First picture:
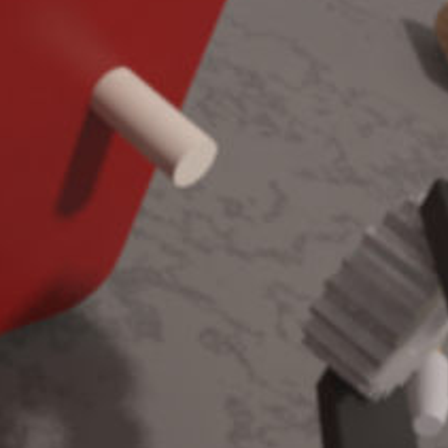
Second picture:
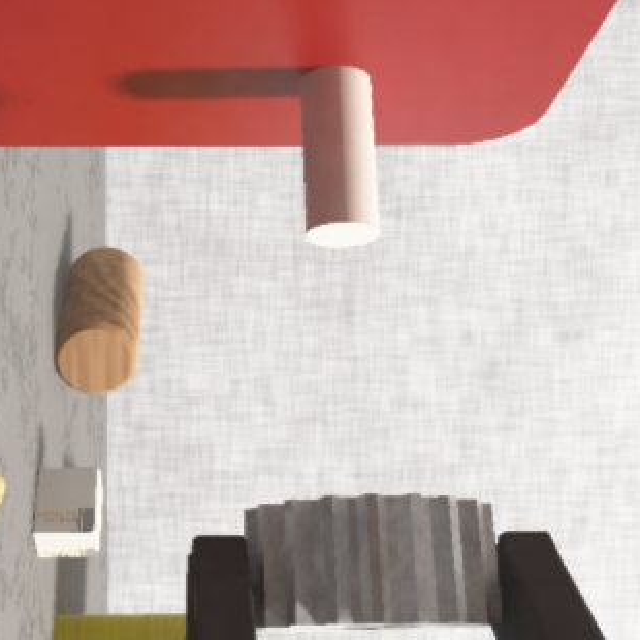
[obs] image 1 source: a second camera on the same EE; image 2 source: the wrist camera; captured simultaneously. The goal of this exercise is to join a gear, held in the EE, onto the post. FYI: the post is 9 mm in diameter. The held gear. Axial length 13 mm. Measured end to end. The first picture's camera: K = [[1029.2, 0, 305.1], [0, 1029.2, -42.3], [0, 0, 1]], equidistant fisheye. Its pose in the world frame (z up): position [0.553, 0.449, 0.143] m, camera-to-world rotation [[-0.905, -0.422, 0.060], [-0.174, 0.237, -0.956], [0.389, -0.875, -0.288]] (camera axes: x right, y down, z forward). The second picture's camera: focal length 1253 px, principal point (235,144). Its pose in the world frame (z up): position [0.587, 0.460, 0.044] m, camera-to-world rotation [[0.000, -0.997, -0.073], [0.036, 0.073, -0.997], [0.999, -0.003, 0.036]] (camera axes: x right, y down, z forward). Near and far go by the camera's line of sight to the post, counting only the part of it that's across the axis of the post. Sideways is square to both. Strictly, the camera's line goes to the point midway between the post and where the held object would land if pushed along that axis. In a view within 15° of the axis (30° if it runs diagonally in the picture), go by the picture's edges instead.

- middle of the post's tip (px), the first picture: (195,163)
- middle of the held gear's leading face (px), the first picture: (368,272)
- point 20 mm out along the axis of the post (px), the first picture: (287,240)
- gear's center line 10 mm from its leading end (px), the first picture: (420,313)
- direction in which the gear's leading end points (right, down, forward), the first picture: [-0.73, -0.48, 0.49]
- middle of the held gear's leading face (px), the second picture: (366,509)
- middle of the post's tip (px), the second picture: (342,234)
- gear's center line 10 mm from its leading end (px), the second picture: (371,601)
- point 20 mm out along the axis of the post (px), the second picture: (351,398)
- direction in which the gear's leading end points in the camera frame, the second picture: [-0.02, -0.92, 0.39]
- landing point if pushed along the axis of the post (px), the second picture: (352,246)
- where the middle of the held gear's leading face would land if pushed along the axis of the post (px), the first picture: (217,150)
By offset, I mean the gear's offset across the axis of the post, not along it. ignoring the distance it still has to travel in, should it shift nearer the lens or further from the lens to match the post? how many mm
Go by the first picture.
nearer the lens, 2.8 mm
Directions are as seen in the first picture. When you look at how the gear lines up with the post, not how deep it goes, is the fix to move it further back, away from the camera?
No
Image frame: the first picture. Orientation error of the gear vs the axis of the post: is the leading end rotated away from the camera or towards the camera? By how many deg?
0.0 degrees
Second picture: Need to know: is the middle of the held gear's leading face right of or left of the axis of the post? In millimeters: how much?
1.1 mm right
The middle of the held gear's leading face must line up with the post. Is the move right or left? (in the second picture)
left
